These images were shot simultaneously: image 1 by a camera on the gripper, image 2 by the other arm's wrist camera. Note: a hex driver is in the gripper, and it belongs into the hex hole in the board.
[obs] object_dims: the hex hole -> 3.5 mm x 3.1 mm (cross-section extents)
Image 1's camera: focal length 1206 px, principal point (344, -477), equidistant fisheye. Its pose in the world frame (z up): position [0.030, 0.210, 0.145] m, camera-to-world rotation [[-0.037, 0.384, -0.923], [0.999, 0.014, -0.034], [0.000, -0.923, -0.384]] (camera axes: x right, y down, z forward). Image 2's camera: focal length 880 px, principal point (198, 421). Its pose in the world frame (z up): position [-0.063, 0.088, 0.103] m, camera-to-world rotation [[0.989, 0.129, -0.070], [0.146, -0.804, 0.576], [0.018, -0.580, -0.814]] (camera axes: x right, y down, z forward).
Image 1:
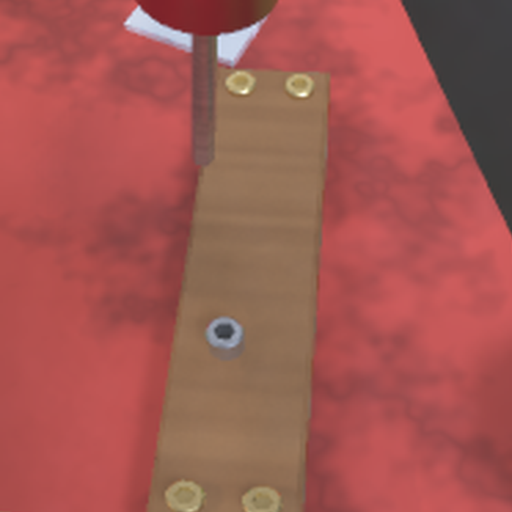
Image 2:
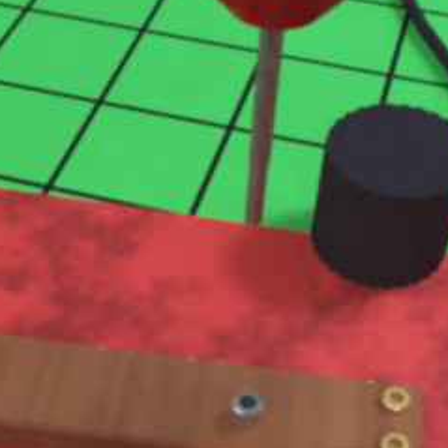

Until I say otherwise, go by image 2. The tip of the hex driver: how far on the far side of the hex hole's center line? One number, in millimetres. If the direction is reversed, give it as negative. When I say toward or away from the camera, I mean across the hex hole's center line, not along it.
0

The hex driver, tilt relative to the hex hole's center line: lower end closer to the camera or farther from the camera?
Closer

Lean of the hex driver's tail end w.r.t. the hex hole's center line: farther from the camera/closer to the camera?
Farther

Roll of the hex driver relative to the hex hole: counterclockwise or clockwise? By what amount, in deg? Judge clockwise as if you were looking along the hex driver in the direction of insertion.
Can't tell exactly from this view: somewhere between 13.0 deg clockwise and 20.0 deg counterclockwise. A closer look or another angle would help.

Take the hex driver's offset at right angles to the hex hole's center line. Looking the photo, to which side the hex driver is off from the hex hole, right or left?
Left

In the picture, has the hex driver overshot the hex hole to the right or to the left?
It has overshot to the left.
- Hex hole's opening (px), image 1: (224, 331)
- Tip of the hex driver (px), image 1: (202, 158)
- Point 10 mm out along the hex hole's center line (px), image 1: (219, 300)
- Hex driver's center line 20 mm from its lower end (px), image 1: (204, 61)
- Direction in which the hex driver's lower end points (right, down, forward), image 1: [-0.08, 0.92, 0.39]
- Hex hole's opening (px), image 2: (247, 401)
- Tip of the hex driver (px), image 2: (253, 220)
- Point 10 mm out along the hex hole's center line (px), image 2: (251, 368)
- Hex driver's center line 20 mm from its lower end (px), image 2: (265, 94)
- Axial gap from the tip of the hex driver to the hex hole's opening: 45 mm
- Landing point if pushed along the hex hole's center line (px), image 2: (237, 400)
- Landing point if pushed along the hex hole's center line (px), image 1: (225, 320)

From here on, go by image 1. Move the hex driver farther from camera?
No

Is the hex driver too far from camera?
Yes
